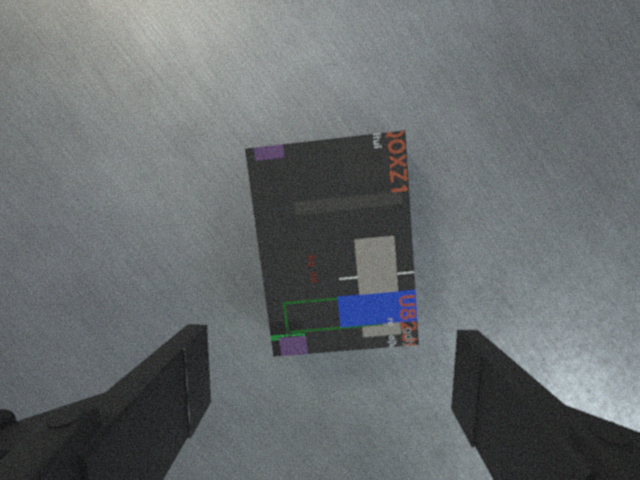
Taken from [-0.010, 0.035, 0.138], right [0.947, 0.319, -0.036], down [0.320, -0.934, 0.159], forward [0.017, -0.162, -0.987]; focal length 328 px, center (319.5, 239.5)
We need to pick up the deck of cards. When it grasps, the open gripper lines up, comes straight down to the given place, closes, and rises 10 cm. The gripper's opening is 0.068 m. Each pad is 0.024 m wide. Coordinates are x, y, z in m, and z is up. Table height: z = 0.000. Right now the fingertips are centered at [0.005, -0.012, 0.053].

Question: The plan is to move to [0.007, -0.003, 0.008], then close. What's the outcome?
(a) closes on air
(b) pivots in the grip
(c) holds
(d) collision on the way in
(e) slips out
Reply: c
